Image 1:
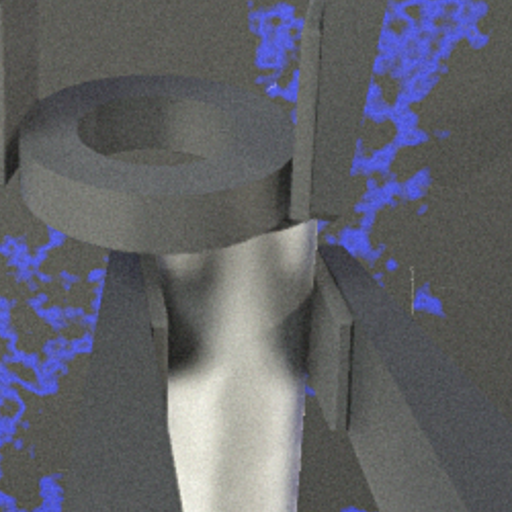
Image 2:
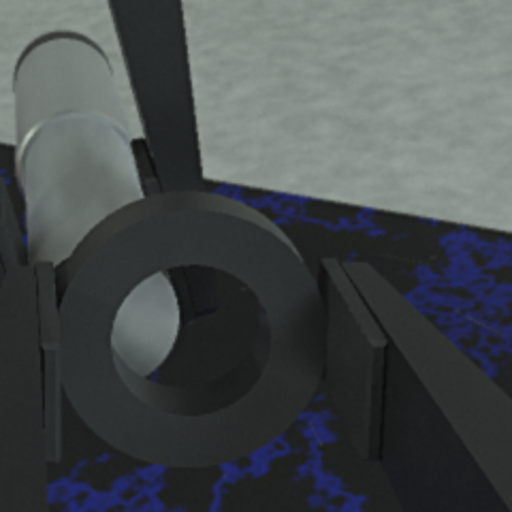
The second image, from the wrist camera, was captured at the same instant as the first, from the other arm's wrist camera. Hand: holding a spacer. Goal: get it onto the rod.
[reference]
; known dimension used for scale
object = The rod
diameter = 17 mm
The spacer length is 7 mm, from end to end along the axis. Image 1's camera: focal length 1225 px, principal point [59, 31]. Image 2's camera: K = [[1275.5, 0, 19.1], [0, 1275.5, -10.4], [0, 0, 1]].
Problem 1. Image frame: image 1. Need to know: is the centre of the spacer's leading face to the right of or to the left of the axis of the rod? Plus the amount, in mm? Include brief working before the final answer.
Leading end at [156, 184], rod at [239, 193]
Gap along the axis ≈ 0.2 mm
Pushed straight on, it lands at [156, 186]
Its miss has a component of 82.6 px left
Scale that way ≈ 9.31 px/mm
Offset = 82.6 / 9.31 = 8.9 mm
Answer: 8.9 mm left

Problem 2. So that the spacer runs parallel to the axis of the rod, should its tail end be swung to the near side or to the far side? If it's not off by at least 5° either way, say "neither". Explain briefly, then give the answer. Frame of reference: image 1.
Leading end at [156, 184]
10 mm back along its center line: [158, 100]
If it were straight, that would be at [158, 100]
The difference has a component of 0.1 px to the far side
At about 3.9 px/mm, that's 0.1 / 3.9 = 0.0 mm
Its tail end leans asin(0.0 / 10) = 0° that way
Answer: neither

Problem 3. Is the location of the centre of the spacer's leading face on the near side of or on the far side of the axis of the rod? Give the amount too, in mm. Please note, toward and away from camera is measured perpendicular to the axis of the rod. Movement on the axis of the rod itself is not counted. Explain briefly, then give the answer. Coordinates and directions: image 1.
Image 1: leading end at [156, 184], rod at [239, 193]
Image 2: leading end at [183, 315], rod at [104, 318]
Let g be the gap along the axis, d the offset away from image 1's camera, and s the offset to the right in image 1
s ≈ -8.9 mm
In image 1 it looks 0.4 mm out along the axis: 0.88 g + 0.48 d + 0.02 s = 0.4
In image 2 it looks 1.1 mm out along the axis: 0.41 g + 0.91 d - 0.02 s = 1.1
Solving: g = 0.1 mm, d = 1.0 mm
Answer: 1.0 mm to the far side
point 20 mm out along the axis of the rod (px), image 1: [247, 19]
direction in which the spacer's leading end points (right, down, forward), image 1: [0.01, 0.93, 0.36]
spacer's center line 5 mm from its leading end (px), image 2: [189, 334]
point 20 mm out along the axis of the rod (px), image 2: [119, 403]
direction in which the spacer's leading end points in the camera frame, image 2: [-0.01, -0.16, 0.99]
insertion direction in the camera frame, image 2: [-0.01, -0.16, 0.99]
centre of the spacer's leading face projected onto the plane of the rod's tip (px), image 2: [182, 314]
